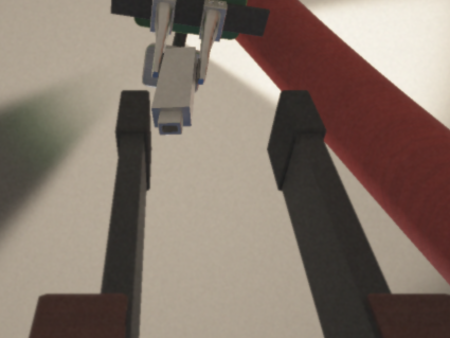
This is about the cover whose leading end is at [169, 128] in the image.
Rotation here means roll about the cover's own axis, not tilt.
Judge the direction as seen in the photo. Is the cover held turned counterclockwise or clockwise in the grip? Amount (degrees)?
13° counterclockwise
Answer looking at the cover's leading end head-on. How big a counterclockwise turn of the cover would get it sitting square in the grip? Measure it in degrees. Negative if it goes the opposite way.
-13
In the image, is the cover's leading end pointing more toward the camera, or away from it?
Toward
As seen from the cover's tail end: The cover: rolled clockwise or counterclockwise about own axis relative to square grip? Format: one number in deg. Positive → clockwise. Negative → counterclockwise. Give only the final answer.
+13
